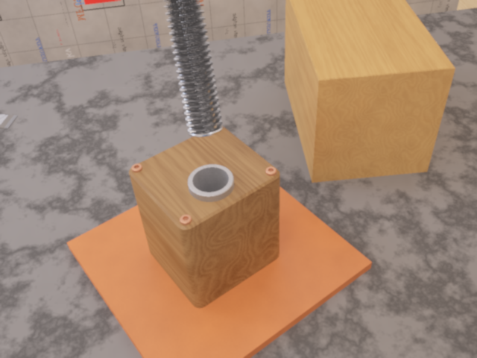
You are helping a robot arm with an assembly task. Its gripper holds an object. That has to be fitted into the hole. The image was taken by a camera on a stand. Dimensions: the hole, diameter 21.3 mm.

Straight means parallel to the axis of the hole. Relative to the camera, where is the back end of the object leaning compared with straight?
Away from the camera
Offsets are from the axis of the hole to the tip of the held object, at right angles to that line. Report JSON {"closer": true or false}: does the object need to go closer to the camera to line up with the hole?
{"closer": true}
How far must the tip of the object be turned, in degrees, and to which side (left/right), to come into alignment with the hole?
3 degrees, left
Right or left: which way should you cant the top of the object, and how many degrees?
Right, 3 degrees
